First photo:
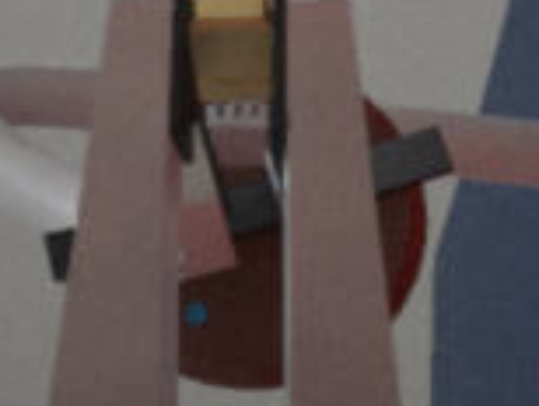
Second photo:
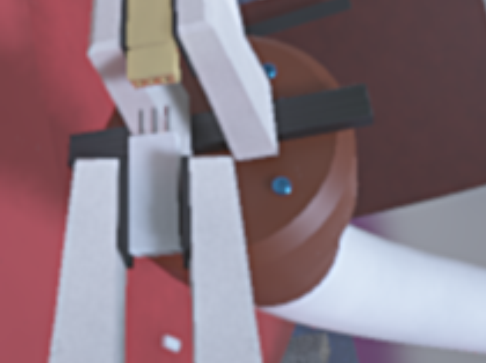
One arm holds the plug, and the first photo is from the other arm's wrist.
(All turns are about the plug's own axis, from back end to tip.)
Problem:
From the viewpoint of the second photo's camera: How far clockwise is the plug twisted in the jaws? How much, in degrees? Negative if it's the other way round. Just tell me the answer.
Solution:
-14.2
